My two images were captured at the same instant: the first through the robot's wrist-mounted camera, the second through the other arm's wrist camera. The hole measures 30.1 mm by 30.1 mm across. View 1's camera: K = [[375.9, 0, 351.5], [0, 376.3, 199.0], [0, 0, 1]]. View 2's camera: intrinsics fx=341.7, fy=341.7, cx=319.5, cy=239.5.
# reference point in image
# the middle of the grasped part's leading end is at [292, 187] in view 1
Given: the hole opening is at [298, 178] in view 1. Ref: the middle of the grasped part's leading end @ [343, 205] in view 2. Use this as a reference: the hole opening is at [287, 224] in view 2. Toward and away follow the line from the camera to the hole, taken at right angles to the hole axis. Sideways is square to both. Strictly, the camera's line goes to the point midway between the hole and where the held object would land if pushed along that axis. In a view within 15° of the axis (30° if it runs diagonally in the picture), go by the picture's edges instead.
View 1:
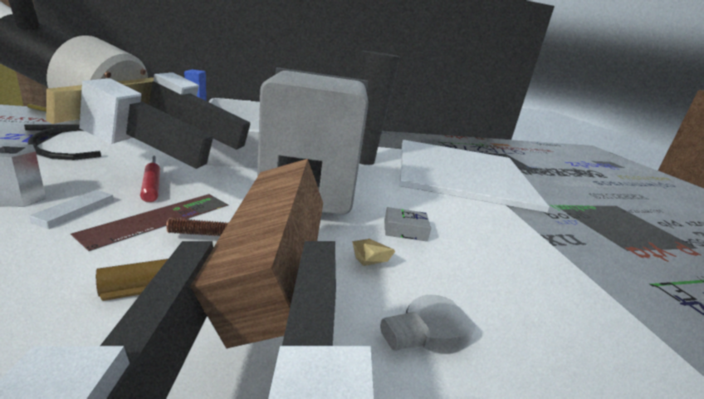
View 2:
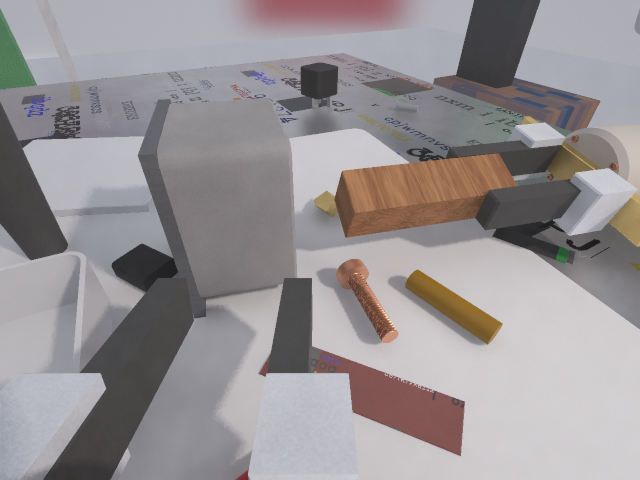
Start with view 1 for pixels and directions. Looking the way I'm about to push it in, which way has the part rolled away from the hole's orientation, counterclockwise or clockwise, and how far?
Counterclockwise, 24°.

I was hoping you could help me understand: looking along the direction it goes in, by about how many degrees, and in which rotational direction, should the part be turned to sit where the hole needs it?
24° clockwise

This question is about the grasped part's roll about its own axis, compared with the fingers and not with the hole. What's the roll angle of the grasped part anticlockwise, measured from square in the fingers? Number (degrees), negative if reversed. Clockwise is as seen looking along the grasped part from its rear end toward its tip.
16

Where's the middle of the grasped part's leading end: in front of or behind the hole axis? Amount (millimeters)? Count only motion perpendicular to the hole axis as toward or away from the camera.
In front, 8 mm
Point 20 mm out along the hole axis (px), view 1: [294, 190]
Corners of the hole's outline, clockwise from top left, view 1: [278, 155], [322, 161], [318, 200], [276, 195]
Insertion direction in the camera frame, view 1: [0.01, -0.42, 0.91]
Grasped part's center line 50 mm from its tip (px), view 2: [417, 195]
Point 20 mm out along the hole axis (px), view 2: [319, 219]
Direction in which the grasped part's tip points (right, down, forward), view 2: [-0.97, 0.15, -0.20]
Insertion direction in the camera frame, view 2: [-0.97, 0.14, -0.20]
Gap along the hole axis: 35 mm
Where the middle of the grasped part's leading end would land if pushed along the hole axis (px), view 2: [286, 212]
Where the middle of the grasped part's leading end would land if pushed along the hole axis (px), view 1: [300, 167]

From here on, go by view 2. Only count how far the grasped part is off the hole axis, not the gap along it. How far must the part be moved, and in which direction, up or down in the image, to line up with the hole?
7 mm down

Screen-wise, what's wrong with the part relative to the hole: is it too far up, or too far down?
It's too far up on the screen.
